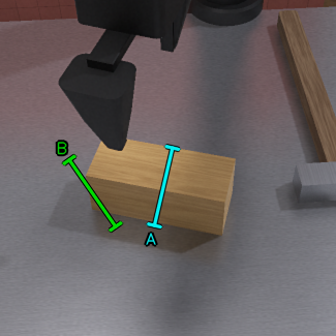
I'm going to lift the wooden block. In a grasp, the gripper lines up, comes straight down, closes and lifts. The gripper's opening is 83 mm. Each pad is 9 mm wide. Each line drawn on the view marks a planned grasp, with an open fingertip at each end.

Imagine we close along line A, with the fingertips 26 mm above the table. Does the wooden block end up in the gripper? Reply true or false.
true
